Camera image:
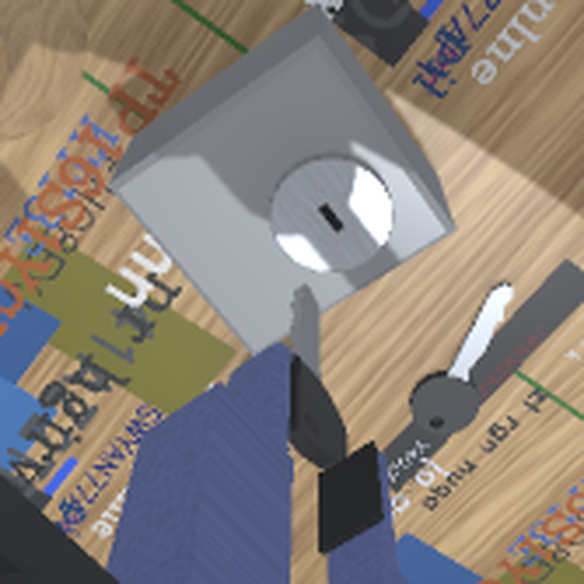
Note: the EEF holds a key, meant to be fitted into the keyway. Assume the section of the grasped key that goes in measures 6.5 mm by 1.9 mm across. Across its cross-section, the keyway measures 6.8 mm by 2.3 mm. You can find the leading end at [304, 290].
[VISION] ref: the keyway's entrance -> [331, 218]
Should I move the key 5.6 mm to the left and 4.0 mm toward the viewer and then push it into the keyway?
No. That move goes the wrong way. Move the key 5.6 mm to the right and 4.0 mm toward the viewer. Then push it straight in.

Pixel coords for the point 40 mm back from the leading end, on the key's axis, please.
[303, 410]

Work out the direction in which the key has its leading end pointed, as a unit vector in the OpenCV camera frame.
[0.00, -0.43, 0.90]

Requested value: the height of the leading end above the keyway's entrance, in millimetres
25.0 mm

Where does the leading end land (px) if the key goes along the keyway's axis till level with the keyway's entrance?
[305, 236]

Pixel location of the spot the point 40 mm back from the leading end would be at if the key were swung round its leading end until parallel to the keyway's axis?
[303, 410]

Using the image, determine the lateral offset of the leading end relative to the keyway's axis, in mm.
6.9 mm
